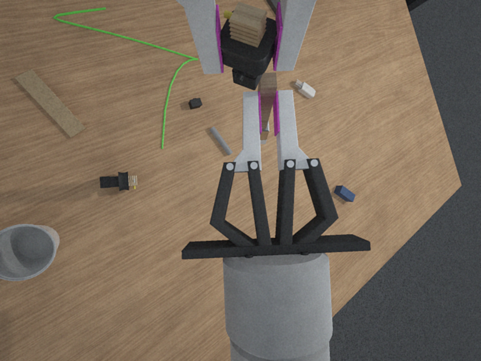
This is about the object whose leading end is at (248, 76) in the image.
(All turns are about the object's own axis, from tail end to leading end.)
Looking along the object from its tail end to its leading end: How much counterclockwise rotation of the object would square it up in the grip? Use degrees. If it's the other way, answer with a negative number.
26
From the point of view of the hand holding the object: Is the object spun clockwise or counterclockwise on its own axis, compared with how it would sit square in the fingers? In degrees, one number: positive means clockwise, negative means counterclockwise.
26
